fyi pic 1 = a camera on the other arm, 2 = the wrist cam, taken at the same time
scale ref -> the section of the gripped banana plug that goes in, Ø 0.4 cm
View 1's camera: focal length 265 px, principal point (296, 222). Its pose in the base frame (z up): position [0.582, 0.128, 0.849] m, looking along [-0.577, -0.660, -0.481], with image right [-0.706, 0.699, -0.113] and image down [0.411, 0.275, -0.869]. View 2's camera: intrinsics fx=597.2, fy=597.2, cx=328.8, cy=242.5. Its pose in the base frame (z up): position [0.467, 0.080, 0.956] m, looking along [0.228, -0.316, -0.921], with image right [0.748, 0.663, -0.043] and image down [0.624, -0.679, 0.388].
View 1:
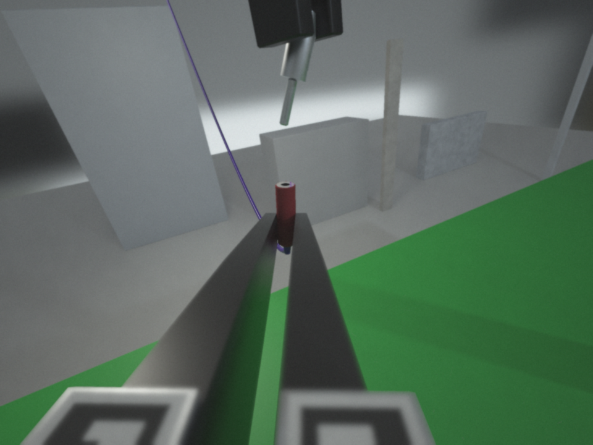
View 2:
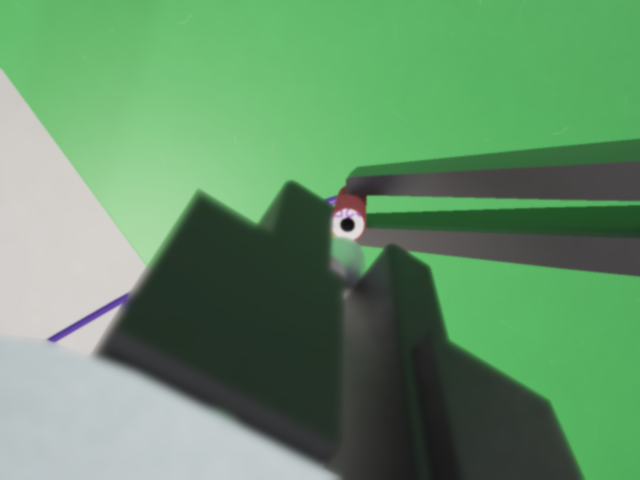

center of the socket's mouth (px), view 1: (285, 184)
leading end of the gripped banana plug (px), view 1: (283, 125)
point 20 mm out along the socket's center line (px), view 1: (284, 141)
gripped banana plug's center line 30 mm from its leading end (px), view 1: (300, 44)
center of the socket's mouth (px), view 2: (347, 224)
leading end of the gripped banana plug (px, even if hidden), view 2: (348, 255)
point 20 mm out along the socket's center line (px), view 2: (344, 246)
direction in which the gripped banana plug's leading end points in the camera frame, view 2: [0.13, -0.05, 0.99]
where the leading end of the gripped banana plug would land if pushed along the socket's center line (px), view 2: (352, 224)
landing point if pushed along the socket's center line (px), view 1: (285, 185)
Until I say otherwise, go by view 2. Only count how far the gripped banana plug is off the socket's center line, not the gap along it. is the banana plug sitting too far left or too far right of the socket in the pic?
too far right
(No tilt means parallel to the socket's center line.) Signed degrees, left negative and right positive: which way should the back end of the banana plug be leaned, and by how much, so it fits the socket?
+5°
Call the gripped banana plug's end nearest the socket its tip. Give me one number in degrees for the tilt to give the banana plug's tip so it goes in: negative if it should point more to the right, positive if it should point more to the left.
+5°
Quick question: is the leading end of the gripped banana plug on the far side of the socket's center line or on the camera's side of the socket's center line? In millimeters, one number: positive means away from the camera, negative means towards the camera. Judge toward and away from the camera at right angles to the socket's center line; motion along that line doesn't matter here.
-0.3
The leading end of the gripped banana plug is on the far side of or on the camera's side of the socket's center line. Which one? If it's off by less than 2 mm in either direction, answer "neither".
neither
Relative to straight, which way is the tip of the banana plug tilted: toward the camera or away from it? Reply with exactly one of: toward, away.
away
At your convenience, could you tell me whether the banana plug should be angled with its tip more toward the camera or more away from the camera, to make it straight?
Toward
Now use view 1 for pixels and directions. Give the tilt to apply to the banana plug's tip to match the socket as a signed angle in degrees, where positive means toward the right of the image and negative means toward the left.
+14°
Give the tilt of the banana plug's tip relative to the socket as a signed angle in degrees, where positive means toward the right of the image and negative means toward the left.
-14°
